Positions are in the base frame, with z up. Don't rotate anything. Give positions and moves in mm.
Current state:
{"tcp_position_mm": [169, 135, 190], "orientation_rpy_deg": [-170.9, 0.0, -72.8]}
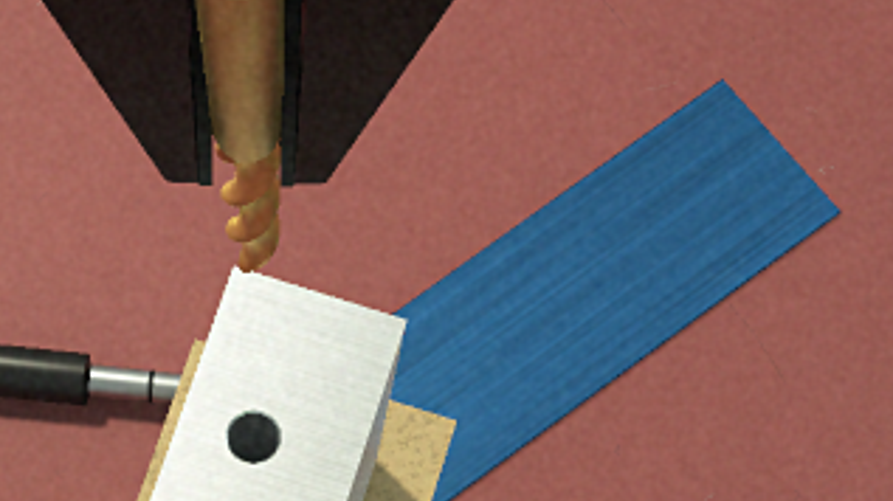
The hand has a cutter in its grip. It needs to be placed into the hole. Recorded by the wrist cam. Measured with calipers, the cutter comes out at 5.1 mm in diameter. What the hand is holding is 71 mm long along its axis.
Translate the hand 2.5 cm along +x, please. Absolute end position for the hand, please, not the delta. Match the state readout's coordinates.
[194, 135, 190]
